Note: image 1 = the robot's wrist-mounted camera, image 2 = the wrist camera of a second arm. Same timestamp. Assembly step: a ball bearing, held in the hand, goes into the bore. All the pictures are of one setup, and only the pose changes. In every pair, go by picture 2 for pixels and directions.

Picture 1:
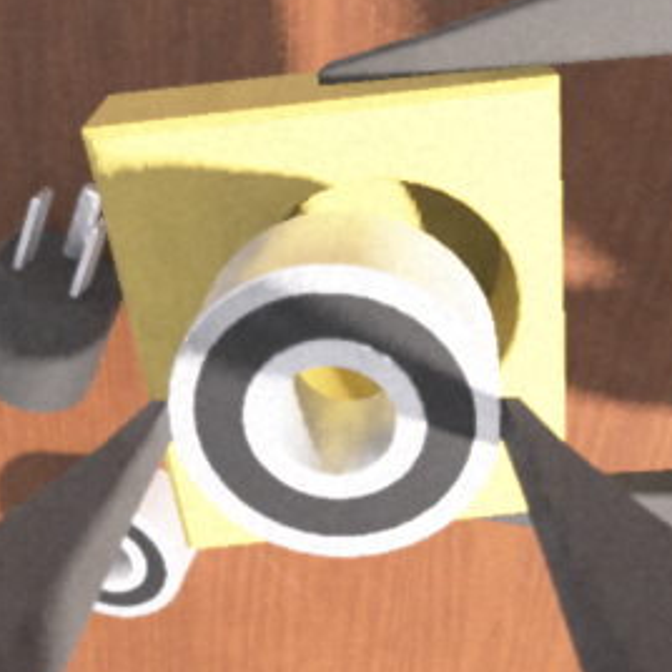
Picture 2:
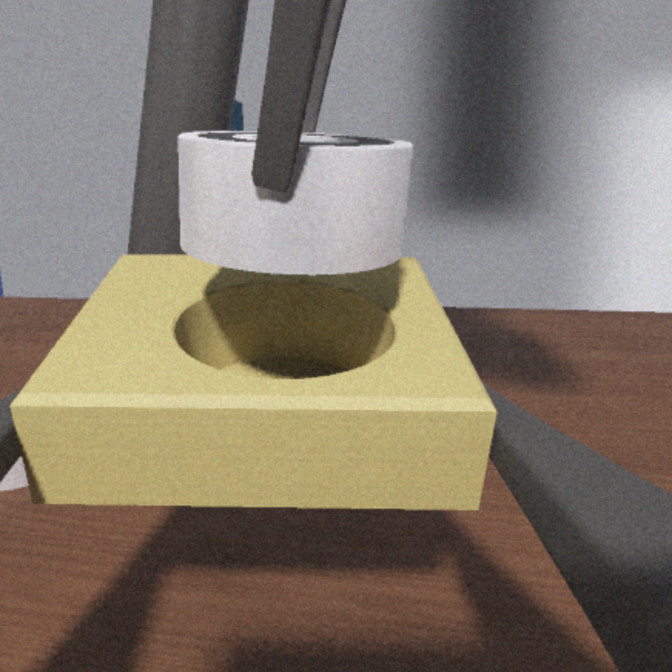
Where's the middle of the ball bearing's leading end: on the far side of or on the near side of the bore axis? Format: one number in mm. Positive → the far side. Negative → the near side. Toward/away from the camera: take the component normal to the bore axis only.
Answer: 5
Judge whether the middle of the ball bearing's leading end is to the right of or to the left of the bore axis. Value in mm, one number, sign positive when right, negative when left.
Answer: 1
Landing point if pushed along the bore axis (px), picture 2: [290, 309]

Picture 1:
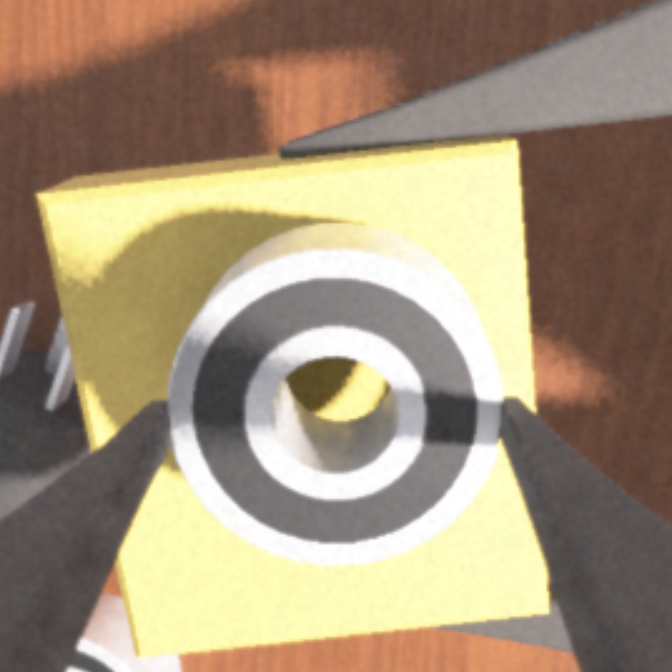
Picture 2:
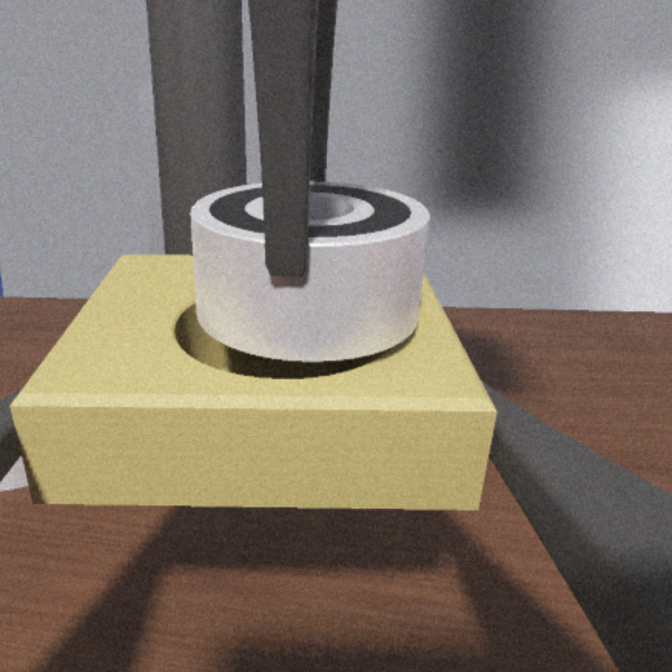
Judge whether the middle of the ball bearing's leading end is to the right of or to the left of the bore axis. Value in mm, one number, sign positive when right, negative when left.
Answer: 4
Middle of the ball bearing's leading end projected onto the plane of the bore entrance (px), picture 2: [306, 321]
